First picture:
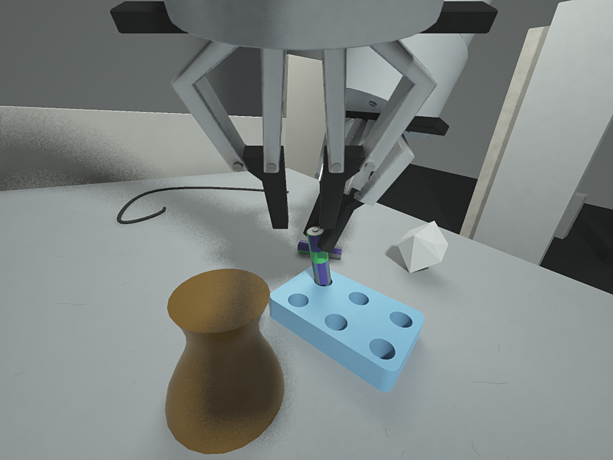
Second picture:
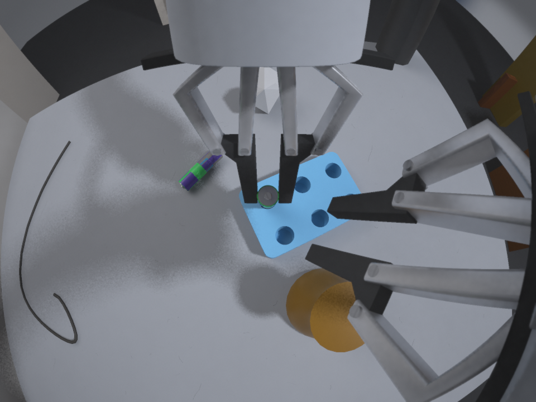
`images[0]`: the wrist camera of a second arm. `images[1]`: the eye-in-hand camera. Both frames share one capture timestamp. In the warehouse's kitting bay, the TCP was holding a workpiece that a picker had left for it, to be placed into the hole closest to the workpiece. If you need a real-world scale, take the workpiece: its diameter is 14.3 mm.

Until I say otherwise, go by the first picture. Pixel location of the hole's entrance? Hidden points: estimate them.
(323, 280)
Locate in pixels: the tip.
(322, 279)
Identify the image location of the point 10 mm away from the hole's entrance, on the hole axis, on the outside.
(324, 271)
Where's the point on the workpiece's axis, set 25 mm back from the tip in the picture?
(319, 256)
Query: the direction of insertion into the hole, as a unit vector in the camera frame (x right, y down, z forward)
[-0.07, 0.91, 0.41]
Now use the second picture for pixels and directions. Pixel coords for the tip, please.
(267, 200)
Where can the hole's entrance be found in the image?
(267, 200)
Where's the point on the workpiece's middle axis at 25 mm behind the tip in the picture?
(267, 198)
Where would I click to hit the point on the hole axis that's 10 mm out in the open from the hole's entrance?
(267, 196)
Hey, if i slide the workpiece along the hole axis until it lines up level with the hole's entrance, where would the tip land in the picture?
(267, 200)
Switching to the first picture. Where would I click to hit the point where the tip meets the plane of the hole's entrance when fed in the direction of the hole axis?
(322, 281)
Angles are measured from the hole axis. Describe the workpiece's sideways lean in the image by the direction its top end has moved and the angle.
Left, 11°
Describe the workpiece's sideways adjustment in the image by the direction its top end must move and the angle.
Right, 11°
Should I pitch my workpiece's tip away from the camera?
No.
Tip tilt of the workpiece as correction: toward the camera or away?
As correction, the tip should be tilted 8° toward the camera.
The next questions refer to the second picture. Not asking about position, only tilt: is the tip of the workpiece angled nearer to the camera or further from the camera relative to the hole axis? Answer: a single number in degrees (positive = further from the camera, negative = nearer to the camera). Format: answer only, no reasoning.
14
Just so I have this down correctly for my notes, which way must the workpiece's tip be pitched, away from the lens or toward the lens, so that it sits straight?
Toward
